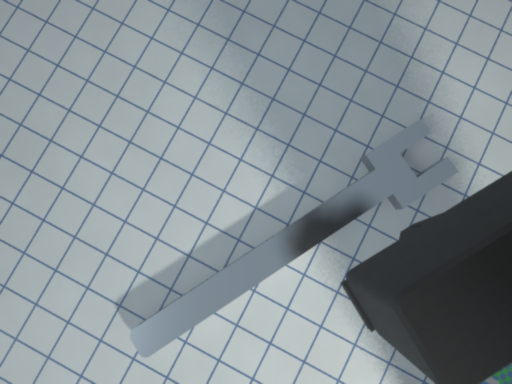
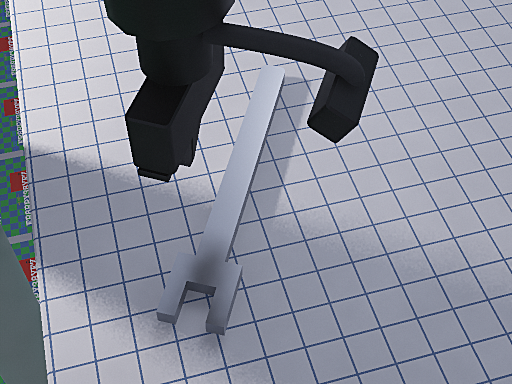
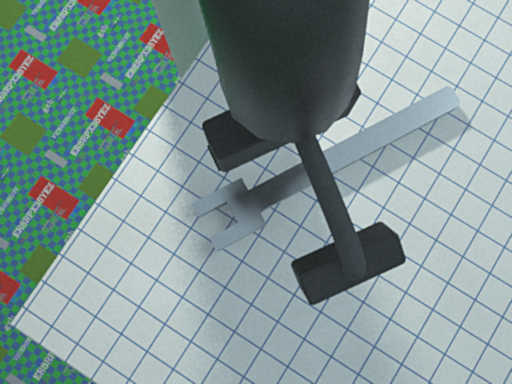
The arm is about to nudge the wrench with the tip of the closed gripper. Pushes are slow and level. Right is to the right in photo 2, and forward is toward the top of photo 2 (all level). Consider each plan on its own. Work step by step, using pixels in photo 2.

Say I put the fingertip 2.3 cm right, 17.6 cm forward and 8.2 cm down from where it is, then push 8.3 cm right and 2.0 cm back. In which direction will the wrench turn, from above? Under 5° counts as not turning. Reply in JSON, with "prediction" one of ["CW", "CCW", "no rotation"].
Center of mass: (234, 191)
Path: (225, 81) to (308, 96)
Looking along the push, its line passes 13.5 cm left of the center of mass.
Pushing on the left turns it clockwise.
Answer: {"prediction": "CW"}

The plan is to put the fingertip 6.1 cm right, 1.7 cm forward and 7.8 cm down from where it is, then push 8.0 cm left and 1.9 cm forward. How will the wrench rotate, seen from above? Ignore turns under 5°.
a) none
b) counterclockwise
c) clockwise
Center of mass: (234, 191)
Path: (265, 205) to (173, 186)
Looking along the push, its line passes 0.9 cm left of the center of mass.
Pushing on the left turns it clockwise.
Answer: c

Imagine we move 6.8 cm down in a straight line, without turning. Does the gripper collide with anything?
Path of the gripper's tip: (186, 161) to (191, 214)
Height above the table: 8.6 cm to 1.9 cm
Nothing is in the way.
Answer: No

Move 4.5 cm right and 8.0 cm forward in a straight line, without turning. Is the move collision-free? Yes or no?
Path of the gripper's tip: (186, 161) to (247, 88)
Height above the table: 8.6 cm to 8.6 cm
Nothing is in the way.
Answer: Yes

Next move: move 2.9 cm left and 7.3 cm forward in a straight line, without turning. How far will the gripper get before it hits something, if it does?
Path of the gripper's tip: (186, 161) to (156, 93)
Height above the table: 8.6 cm to 8.6 cm
Nothing is in the way.
Answer: All the way
